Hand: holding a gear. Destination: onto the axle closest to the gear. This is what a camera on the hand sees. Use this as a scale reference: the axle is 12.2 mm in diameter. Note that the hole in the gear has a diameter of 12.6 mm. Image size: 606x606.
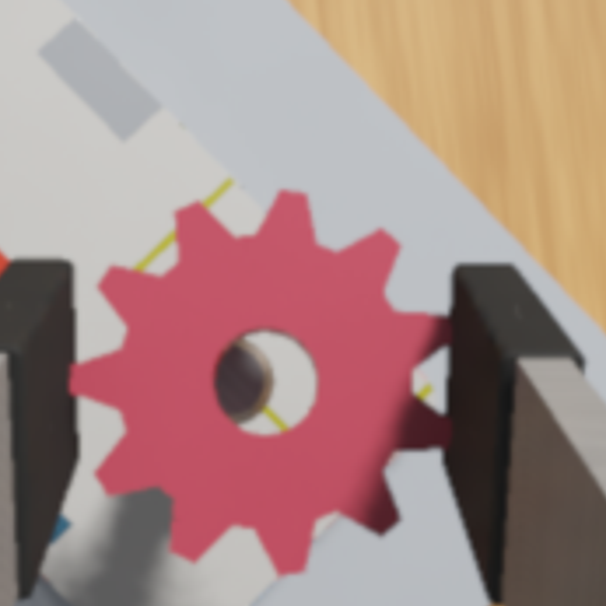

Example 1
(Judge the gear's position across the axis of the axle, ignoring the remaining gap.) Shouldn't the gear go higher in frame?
Yes
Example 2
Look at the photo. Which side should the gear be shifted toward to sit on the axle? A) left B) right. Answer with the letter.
A
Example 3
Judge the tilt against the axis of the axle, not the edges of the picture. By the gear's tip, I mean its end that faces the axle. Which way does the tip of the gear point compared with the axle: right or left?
Right
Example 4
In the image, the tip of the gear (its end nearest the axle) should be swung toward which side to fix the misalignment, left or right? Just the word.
left
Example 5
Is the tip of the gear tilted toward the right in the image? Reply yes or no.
yes
